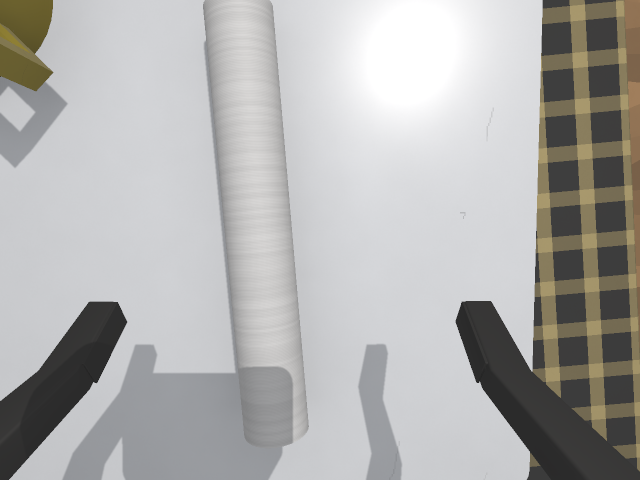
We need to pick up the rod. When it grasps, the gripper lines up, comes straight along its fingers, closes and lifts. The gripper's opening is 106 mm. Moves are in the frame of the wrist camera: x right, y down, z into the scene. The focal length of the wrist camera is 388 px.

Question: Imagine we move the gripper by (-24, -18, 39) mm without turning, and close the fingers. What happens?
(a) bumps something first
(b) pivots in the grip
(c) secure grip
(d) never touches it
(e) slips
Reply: d

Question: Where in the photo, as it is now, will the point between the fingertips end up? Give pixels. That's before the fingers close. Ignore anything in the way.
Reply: (240, 251)

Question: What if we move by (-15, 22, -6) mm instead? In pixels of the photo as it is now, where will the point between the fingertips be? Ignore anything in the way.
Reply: (238, 389)
